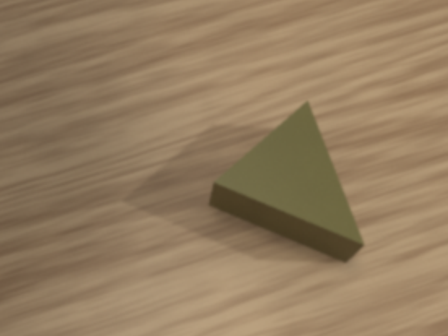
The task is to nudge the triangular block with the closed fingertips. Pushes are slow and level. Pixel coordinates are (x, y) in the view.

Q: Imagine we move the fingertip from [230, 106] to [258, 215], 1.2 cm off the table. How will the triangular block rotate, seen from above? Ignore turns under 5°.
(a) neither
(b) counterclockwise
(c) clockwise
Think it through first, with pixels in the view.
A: In the view, it goes mostly down.
The center of mass is at [288, 186].
The push's line passes left of the center of mass.
Pushing down, left of the center of mass, turns it counterclockwise.
Answer: b
